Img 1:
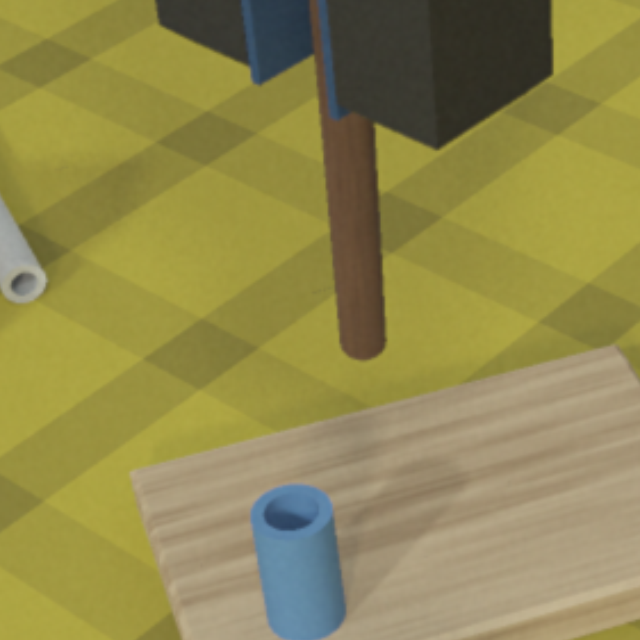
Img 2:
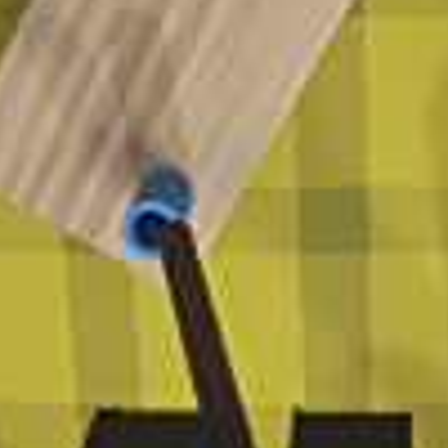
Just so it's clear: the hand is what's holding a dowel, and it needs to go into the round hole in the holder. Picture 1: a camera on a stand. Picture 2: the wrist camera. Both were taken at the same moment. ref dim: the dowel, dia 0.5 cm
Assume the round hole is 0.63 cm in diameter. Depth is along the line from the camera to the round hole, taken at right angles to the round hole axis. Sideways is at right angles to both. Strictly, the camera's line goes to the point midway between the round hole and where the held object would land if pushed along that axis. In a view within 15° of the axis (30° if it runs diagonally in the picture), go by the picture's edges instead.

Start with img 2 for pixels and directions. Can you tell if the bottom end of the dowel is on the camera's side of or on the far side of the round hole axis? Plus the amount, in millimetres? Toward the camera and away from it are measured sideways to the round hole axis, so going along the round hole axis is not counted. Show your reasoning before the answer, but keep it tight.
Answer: Img 2: tip at (173, 234), round hole at (151, 230)
Img 1: tip at (363, 342), round hole at (291, 511)
Let g be the gap along the axis, d the offset away from img 2's camera, and s the offset to the right in img 2
s ≈ 3.1 mm
In img 2 it looks -0.7 mm out along the axis: 0.37 g + 0.93 d - 0.02 s = -0.7
In img 1 it looks 16.6 mm out along the axis: 0.74 g - 0.19 d - 0.65 s = 16.6
Solving: g = 22.7 mm, d = -9.7 mm
Final answer: camera's side, 9.7 mm

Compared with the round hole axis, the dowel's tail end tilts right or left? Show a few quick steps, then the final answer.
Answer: Tip at (173, 234)
30 mm back along its center line: (209, 368)
If it were straight, that would be at (139, 324)
The difference has a component of 82.0 px right
At about 8.73 px/mm, that's 82.0 / 8.73 = 9.4 mm
Its tail end leans asin(9.4 / 30) = 18° that way, so its tip points left
Final answer: right

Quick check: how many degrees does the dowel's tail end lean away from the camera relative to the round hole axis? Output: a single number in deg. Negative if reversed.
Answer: 5

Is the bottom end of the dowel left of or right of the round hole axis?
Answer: right
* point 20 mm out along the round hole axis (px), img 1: (270, 374)
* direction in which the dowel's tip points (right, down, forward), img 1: [-0.04, 0.52, 0.85]
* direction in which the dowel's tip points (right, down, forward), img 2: [-0.25, -0.41, 0.88]
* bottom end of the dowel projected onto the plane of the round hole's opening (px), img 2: (193, 181)
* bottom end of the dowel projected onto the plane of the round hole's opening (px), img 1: (381, 498)

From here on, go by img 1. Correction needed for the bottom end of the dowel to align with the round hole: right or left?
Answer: left

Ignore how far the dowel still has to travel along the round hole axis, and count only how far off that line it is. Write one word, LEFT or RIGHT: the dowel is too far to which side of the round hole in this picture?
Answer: RIGHT
